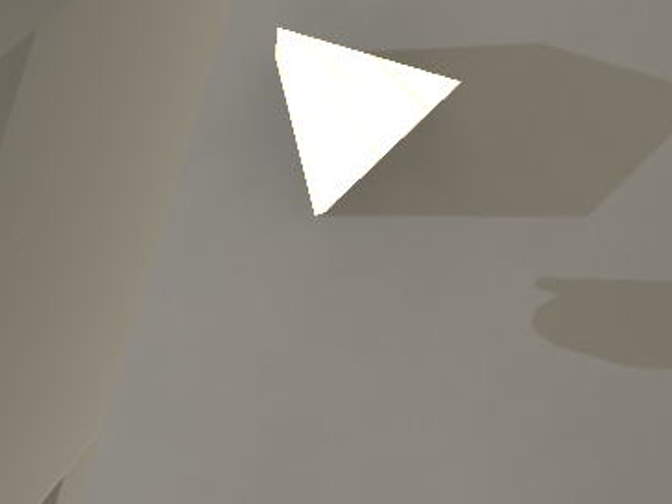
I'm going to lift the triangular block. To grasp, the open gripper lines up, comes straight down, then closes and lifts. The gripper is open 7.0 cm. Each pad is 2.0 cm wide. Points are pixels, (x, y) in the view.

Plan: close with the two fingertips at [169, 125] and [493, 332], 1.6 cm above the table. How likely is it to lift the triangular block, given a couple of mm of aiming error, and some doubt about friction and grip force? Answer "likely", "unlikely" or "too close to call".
too close to call
